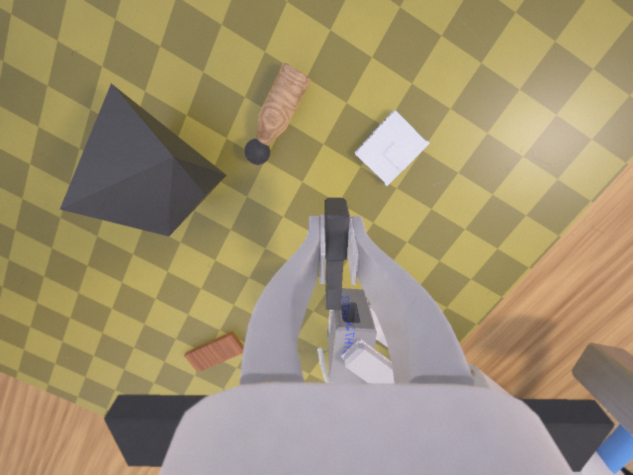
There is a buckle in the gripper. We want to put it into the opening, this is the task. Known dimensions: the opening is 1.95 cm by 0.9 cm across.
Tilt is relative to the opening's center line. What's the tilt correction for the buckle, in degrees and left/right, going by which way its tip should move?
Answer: 3° left
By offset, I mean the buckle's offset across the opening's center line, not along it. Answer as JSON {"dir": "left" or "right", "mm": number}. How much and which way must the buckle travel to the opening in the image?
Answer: {"dir": "right", "mm": 9.6}
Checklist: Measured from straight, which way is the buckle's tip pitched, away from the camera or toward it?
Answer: The tip is pitched 9° away from the camera.
